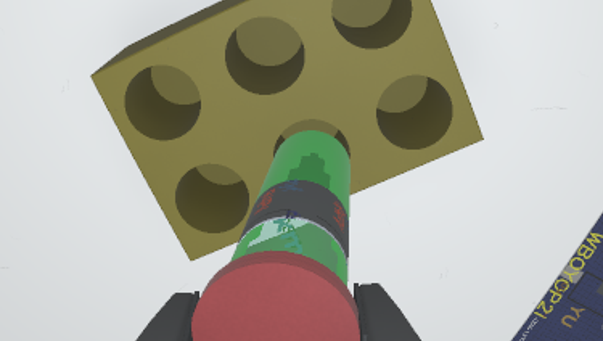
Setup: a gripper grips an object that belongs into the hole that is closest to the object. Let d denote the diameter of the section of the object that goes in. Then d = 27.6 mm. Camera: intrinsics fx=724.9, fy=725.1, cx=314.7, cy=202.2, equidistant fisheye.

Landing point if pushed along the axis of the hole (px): x=310, y=145
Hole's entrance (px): x=311, y=156

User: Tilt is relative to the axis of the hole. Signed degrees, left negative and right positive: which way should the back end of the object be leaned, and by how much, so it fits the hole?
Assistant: +4°

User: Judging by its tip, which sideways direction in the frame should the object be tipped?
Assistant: Left
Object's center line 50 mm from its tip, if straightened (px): x=316, y=224
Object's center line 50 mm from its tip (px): x=302, y=212

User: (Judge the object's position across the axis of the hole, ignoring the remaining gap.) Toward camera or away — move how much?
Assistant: 5 mm away from the camera.

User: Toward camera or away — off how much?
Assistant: 5 mm toward the camera.

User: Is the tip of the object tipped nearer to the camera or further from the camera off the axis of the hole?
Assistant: Further
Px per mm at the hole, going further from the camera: 2.4
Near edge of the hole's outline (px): x=308, y=119
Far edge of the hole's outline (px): x=314, y=192
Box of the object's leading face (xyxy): [277, 133, 346, 200]
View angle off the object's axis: 16°
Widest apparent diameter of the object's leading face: 69 px
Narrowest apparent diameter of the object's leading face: 66 px

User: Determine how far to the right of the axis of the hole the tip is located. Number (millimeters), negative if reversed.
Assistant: 0
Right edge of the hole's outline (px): x=350, y=153
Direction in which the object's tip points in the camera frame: [0.05, -0.31, 0.95]
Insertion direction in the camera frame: [-0.03, -0.38, 0.93]
